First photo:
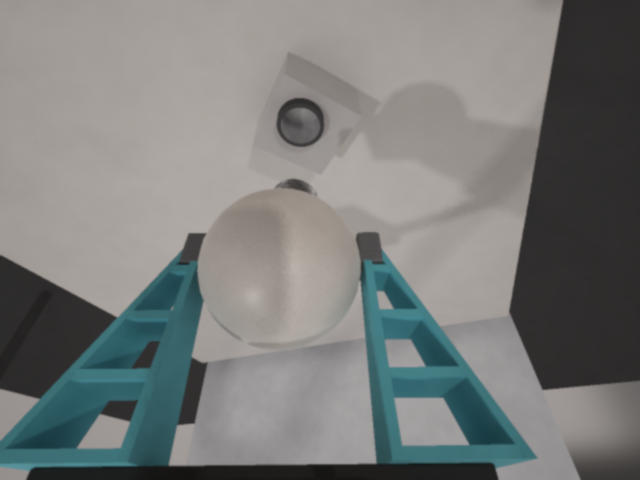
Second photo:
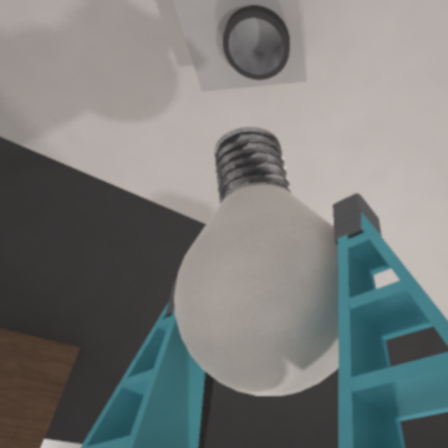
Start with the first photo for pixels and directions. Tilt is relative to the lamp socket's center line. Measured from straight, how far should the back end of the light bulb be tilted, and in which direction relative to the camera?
18°, away from the camera
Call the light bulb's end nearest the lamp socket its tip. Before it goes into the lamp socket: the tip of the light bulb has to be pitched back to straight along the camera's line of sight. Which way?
Toward the lens
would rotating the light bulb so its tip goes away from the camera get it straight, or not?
no
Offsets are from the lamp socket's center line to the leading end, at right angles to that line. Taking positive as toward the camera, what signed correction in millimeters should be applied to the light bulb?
-4.0 mm
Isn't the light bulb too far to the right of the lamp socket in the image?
No
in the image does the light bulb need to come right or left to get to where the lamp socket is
right
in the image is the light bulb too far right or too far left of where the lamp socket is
too far left
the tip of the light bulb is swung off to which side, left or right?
right
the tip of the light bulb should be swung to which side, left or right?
left
